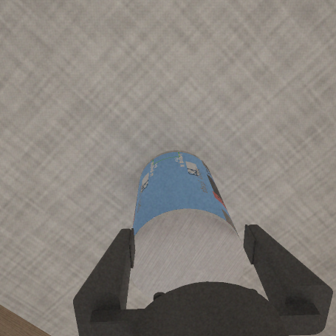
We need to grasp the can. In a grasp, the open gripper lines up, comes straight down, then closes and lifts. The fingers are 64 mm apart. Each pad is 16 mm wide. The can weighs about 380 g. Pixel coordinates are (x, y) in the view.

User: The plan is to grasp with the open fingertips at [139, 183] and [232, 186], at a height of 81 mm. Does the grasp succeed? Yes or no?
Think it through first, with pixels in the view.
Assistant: Way in: clear.
The fingers overlap it by 29 mm from their tips.
They meet a corner or a slope.
That's too steep for friction to hold.
Answer: No
